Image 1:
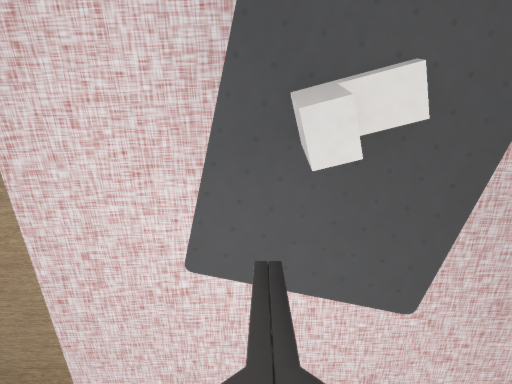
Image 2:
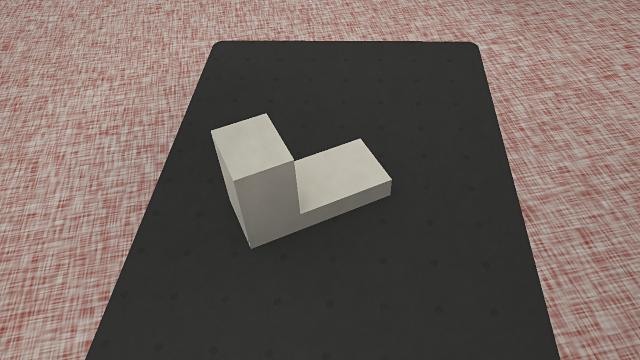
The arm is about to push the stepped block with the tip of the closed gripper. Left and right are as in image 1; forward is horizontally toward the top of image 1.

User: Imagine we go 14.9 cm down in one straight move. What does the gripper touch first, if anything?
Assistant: Nothing
